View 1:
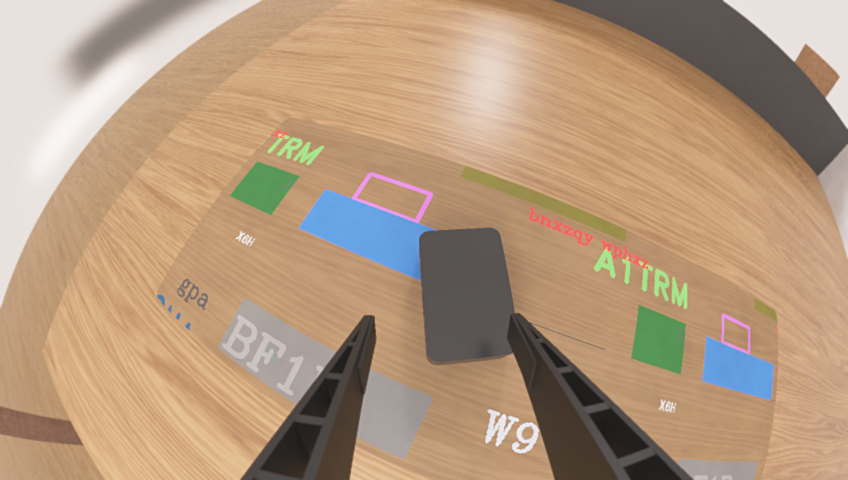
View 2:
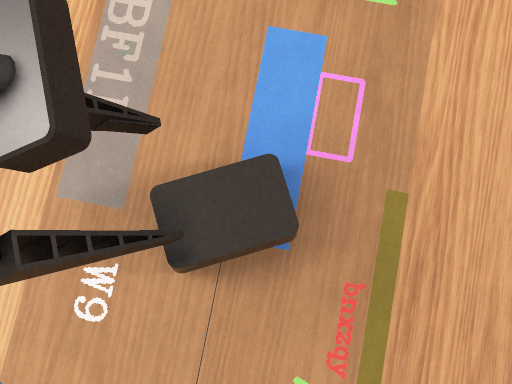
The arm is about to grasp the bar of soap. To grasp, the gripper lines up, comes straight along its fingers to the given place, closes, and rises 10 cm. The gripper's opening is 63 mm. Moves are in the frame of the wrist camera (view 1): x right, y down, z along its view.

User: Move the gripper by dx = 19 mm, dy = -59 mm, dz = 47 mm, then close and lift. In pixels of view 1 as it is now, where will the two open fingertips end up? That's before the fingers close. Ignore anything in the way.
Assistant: [418, 210] and [518, 211]

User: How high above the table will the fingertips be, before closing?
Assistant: 44 mm

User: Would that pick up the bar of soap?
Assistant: No
